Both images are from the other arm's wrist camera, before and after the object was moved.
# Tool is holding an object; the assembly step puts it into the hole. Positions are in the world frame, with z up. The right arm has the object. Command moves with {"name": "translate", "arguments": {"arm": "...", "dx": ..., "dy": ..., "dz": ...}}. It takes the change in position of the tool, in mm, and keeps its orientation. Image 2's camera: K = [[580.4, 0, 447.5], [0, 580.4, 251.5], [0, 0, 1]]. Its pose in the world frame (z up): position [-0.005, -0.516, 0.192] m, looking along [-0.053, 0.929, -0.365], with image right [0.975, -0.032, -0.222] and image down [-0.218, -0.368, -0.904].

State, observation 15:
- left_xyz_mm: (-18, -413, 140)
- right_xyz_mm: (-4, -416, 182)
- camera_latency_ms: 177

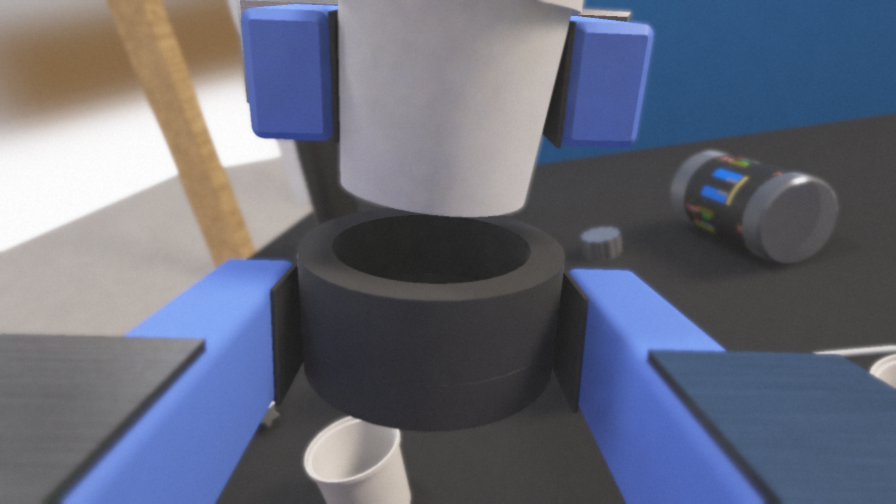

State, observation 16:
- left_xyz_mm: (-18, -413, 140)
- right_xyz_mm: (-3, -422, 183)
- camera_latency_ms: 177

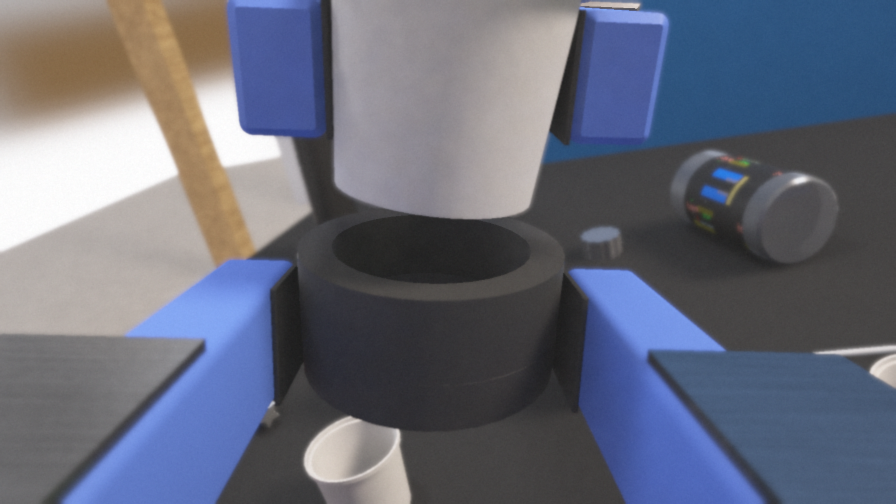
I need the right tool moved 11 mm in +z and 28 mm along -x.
{"name": "translate", "arguments": {"arm": "right", "dx": -28, "dy": 0, "dz": 11}}
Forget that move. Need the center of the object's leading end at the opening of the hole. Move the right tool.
{"name": "translate", "arguments": {"arm": "right", "dx": -3, "dy": 4, "dz": -12}}
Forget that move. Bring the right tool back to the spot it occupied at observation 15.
{"name": "translate", "arguments": {"arm": "right", "dx": -1, "dy": 6, "dz": -1}}
